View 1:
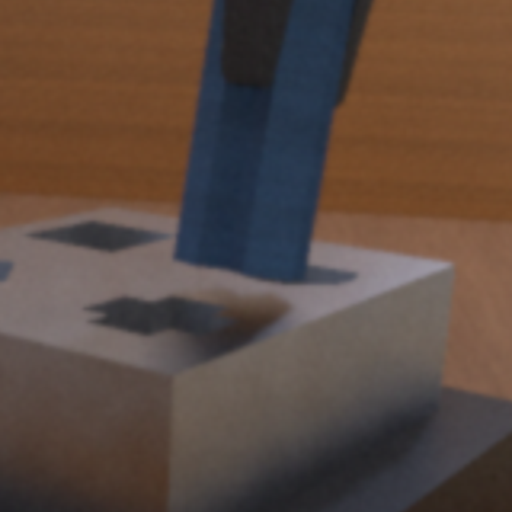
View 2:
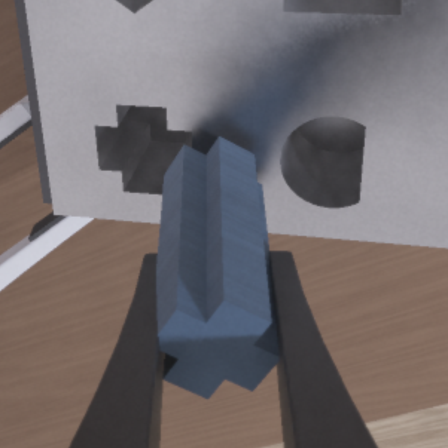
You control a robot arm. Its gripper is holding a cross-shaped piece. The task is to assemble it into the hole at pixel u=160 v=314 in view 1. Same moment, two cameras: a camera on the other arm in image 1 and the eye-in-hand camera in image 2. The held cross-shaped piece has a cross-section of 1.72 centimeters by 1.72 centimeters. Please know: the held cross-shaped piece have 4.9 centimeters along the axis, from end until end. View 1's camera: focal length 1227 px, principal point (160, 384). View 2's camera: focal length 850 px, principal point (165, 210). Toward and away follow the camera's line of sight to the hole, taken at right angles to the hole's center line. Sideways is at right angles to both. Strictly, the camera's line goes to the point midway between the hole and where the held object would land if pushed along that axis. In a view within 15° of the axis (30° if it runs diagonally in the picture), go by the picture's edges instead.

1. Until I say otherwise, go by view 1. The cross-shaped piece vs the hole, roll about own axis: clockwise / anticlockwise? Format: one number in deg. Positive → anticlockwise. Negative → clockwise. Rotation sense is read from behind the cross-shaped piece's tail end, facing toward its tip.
-32
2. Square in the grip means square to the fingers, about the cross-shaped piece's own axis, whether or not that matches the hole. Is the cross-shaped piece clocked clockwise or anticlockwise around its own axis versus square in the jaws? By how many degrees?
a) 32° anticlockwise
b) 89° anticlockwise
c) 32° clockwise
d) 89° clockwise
c
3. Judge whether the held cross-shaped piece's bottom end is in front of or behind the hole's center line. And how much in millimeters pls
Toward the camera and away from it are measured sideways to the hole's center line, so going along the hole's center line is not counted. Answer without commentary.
behind, 11 mm
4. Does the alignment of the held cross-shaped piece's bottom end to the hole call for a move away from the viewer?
no
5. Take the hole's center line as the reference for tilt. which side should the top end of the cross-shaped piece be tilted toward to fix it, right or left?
left
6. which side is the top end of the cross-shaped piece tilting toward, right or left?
right
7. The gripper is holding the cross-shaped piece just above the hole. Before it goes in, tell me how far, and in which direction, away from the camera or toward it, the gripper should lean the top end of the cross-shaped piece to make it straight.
9 degrees, toward the camera
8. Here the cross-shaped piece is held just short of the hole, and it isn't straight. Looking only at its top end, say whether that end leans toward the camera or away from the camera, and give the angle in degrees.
Away from the camera, 9°
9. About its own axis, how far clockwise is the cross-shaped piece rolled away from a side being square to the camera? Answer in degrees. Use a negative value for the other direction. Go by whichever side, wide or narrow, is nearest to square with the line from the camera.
-28
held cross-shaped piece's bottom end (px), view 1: (238, 270)
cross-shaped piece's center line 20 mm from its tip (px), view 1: (262, 126)
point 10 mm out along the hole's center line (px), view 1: (163, 241)
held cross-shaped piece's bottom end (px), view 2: (213, 179)
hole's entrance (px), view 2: (144, 151)
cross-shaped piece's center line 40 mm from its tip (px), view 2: (215, 312)
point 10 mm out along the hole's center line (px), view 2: (130, 175)
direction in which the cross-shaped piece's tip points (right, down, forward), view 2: [0.04, -0.53, 0.85]
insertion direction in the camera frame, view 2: [0.23, -0.52, 0.82]
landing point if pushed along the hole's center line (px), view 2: (217, 169)
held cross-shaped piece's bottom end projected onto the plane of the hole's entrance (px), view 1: (237, 299)
